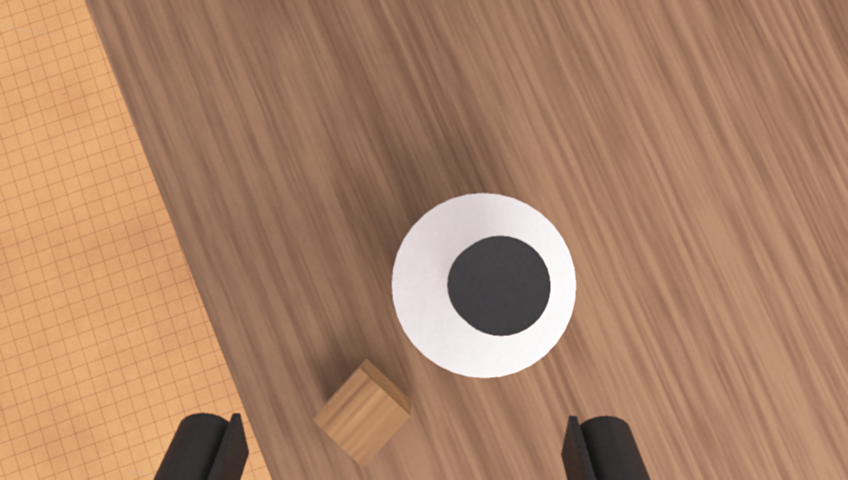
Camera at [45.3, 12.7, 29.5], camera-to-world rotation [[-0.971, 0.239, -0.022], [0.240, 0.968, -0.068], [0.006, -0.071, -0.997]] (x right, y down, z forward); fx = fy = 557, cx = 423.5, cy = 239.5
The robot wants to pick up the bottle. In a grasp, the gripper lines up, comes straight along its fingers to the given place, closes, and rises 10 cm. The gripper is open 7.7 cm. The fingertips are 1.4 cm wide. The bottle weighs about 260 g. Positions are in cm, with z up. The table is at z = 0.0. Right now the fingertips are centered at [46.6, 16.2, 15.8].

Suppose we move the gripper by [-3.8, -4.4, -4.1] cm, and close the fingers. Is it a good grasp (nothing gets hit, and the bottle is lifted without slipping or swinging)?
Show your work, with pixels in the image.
Open fingertips: [370, 234] and [610, 236]
Their height above the table: 11.7 cm
Way in: clear.
The fingers overlap it by 3.3 cm from their tips.
Width at the pads: 3.0 cm
Once gripped, the pads press on it about 5° from head-on.
Weight: about 260 g
Center of mass: [473, 283]
The pads can hold that.
Answer: Yes
